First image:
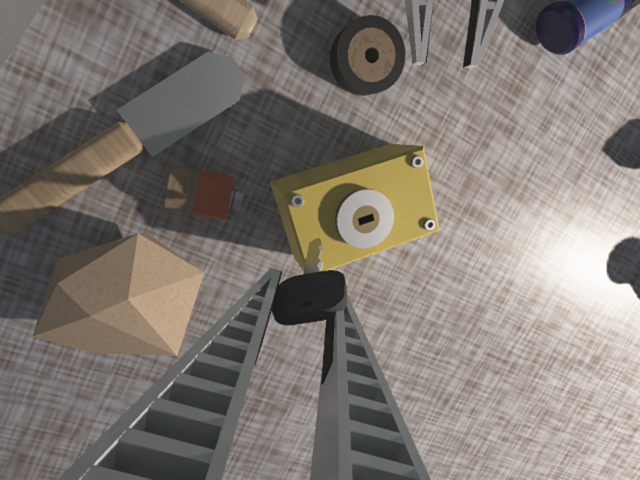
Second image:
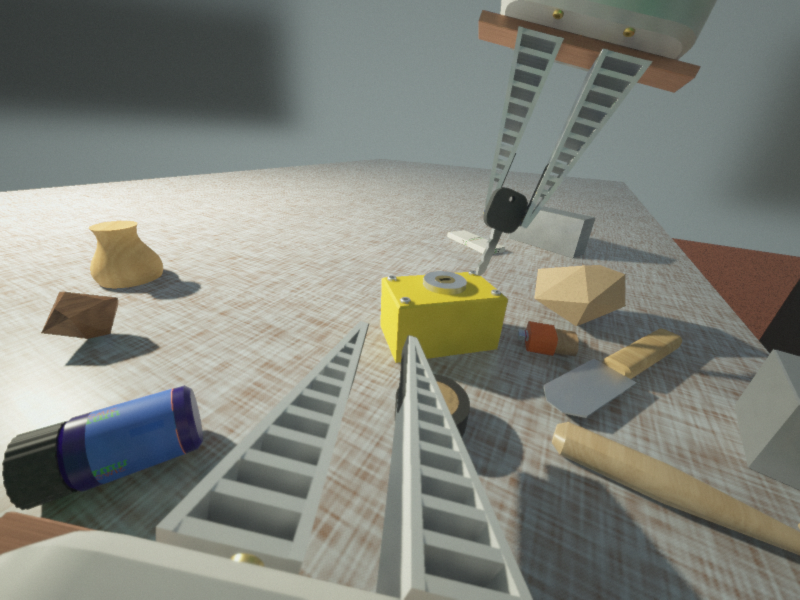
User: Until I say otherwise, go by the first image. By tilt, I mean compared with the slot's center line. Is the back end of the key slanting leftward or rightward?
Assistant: It slants leftward.
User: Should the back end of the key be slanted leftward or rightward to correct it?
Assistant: It should be slanted rightward.
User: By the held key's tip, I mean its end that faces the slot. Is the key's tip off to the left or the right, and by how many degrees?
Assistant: The right, 17°
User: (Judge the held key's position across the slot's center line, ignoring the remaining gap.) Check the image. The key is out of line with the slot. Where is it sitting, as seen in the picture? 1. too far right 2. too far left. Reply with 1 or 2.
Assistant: 2
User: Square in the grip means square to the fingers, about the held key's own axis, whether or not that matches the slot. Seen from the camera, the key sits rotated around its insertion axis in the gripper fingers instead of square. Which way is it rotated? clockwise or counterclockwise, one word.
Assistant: counterclockwise
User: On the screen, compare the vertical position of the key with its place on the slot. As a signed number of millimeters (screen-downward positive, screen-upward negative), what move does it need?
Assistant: -8.2 mm
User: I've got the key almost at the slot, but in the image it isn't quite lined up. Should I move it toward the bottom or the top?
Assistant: top
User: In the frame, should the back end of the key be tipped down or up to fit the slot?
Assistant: up
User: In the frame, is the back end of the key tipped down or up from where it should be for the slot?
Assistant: down
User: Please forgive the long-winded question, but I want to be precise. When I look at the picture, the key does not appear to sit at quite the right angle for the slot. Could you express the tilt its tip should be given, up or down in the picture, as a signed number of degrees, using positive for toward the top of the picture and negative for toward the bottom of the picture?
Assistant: -11°
